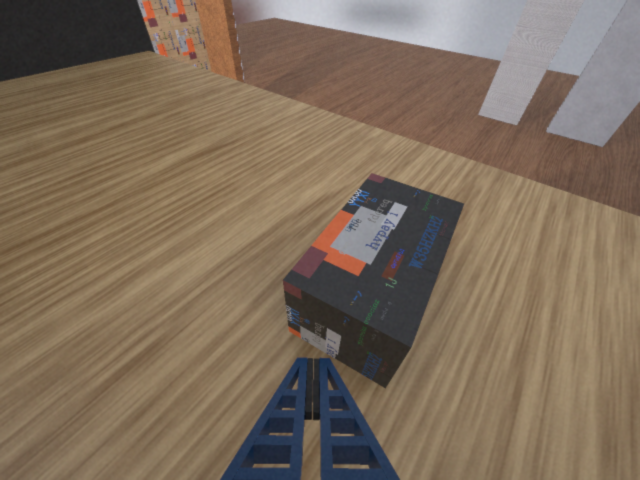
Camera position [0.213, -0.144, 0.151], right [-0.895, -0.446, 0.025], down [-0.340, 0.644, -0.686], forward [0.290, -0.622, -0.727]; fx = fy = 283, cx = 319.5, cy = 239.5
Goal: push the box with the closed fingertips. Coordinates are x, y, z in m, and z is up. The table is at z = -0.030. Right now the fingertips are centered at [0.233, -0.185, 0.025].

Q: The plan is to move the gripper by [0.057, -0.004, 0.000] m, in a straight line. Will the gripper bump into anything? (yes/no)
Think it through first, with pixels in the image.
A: Path of the gripper's tip: [313, 361] to [217, 301]
Height above the table: 0.055 m to 0.055 m
Nothing is in the way.
Answer: no
